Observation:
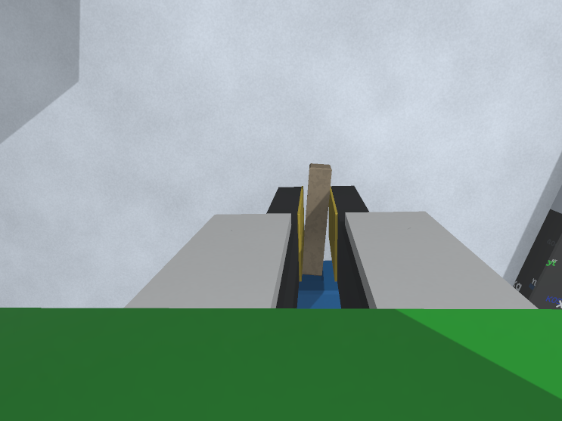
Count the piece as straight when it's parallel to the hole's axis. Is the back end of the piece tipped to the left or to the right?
right
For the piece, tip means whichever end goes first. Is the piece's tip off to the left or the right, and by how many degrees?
The left, 5°
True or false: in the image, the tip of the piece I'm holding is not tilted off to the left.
False
